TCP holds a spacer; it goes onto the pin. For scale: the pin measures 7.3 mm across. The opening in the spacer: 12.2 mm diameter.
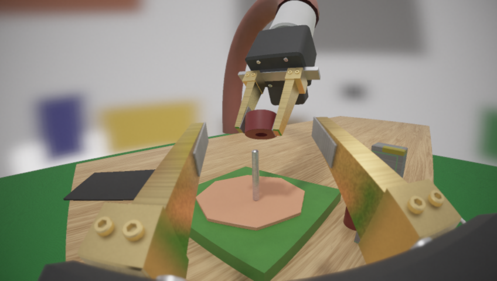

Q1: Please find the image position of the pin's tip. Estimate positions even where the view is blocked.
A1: (255, 150)
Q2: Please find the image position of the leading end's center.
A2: (261, 134)
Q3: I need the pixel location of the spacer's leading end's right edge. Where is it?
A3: (277, 135)
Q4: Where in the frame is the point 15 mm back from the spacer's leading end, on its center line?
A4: (261, 121)
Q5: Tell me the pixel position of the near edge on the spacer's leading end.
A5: (261, 129)
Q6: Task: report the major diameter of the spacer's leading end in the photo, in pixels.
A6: 33
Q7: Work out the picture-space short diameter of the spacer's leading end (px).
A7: 11
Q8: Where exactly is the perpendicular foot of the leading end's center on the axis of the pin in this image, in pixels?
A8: (254, 135)
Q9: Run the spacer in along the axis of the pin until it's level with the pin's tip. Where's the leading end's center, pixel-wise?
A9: (261, 148)
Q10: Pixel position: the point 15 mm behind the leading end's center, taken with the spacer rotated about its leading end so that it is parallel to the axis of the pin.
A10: (261, 119)
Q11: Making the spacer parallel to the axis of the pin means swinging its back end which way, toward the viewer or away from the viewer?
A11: toward
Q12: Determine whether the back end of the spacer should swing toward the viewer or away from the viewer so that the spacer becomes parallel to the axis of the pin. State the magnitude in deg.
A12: 29° toward
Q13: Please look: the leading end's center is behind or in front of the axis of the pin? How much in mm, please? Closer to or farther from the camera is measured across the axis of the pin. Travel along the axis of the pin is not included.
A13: Unclear from this view: probably between 7.0 mm in front and 10.0 mm behind. A closer look or another angle would help.
